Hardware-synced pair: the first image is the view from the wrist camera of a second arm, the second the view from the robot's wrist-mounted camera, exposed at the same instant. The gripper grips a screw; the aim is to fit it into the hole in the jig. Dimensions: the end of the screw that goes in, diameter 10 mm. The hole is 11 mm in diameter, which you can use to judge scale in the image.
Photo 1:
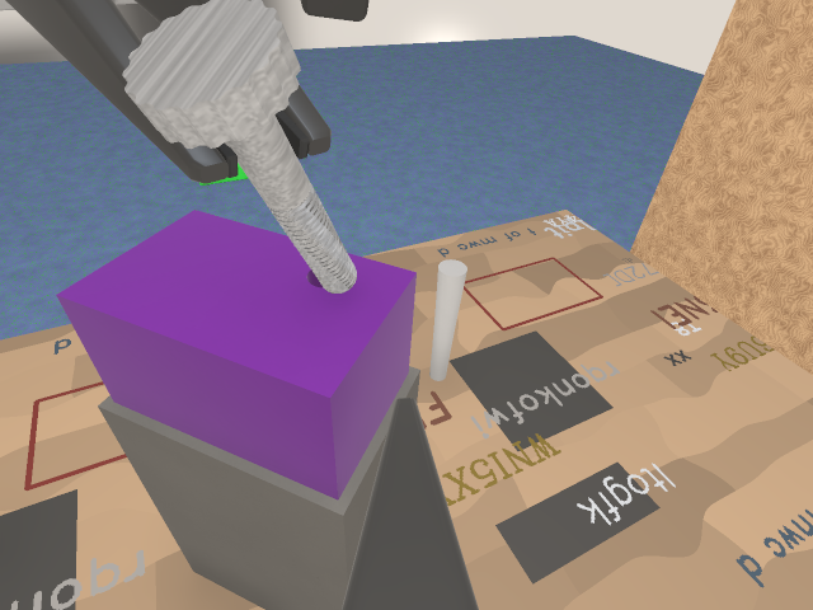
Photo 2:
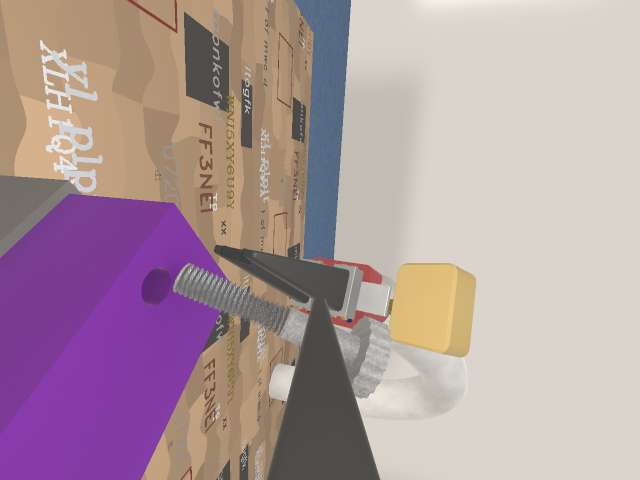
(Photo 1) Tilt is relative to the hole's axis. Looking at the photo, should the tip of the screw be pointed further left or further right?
It should be pointed further left.
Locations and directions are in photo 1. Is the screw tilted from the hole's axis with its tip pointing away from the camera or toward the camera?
Away
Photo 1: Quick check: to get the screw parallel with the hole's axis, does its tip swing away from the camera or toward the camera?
Toward
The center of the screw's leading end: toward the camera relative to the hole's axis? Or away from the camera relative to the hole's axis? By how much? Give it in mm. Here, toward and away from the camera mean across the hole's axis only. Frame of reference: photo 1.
5.6 mm toward
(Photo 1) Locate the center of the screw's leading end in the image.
(339, 278)
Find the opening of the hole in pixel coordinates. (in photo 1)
(327, 275)
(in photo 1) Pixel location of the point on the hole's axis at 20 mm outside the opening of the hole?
(322, 210)
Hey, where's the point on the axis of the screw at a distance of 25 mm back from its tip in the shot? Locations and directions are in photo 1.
(305, 221)
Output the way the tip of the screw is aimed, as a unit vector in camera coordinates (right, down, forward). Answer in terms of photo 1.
[0.17, 0.44, 0.88]
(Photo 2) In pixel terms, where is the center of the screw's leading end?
(181, 277)
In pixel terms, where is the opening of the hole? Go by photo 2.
(156, 286)
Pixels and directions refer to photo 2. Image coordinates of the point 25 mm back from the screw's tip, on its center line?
(257, 309)
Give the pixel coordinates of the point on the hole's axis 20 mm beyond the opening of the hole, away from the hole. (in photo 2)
(217, 297)
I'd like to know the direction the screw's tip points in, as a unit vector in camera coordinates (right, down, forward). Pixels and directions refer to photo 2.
[-0.91, -0.42, -0.08]
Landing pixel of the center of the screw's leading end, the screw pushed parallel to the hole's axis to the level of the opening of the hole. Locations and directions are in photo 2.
(172, 275)
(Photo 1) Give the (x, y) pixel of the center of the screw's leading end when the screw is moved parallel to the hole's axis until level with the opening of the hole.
(340, 287)
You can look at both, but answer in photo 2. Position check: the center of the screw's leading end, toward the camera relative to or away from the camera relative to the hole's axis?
Away
